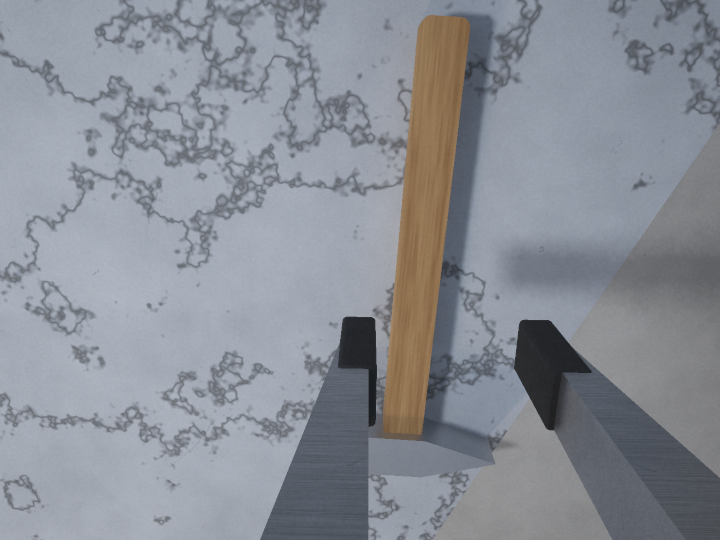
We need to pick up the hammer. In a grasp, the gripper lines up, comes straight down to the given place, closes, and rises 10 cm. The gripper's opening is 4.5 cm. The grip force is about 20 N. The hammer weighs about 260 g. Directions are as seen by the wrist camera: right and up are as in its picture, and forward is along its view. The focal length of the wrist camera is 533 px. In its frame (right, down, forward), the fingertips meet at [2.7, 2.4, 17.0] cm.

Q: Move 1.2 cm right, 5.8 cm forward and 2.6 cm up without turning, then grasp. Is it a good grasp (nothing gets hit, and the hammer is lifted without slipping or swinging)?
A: No
